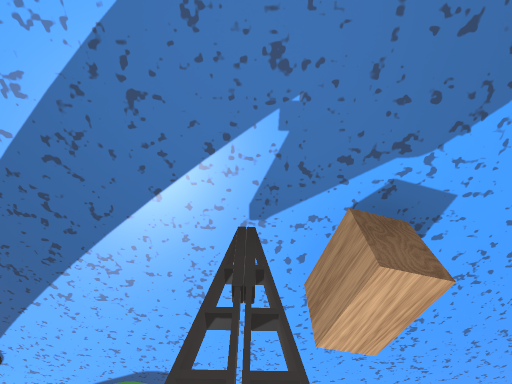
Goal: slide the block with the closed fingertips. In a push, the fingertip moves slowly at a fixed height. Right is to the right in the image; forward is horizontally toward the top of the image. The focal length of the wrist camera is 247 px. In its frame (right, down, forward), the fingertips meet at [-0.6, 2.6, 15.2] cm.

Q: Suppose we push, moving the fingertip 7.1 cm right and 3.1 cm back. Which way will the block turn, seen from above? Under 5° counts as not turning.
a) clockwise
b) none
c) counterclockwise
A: b
